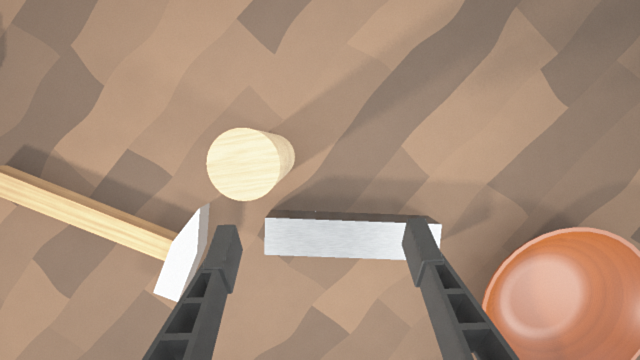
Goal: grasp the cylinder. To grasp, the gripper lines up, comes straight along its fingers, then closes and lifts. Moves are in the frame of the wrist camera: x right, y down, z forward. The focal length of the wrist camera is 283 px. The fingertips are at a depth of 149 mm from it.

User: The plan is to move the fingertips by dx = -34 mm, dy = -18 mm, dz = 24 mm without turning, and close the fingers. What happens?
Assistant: A finger catches its edge, and pushes it aside.
